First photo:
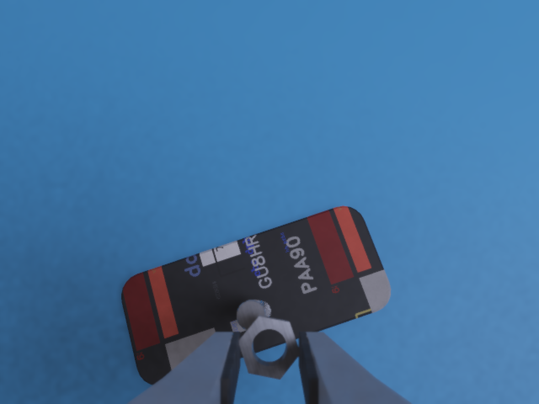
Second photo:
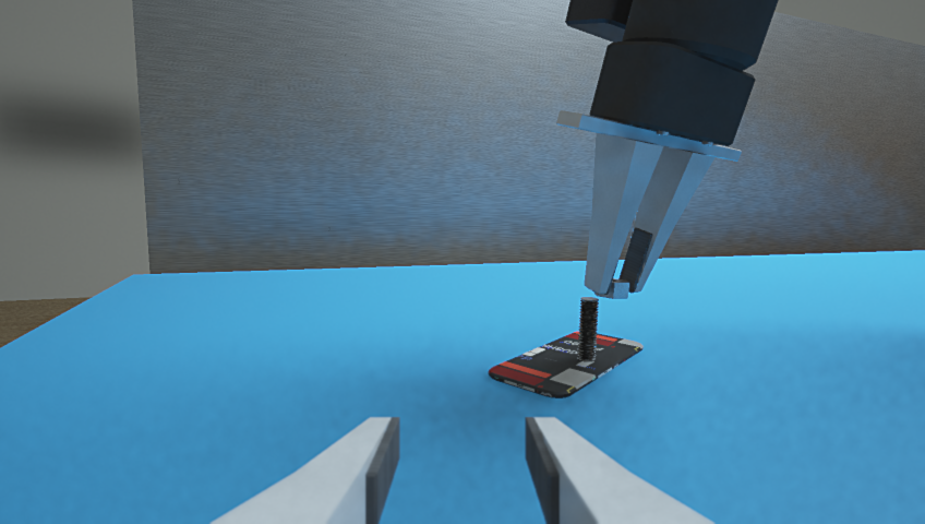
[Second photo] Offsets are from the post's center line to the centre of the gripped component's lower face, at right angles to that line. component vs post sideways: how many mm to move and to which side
10 mm, left

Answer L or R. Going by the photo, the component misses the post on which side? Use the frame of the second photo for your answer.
R

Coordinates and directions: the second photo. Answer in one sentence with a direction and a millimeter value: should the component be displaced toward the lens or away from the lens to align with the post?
It should be displaced 1 mm away from the lens.

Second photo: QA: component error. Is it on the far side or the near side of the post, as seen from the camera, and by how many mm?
Near side, 1 mm
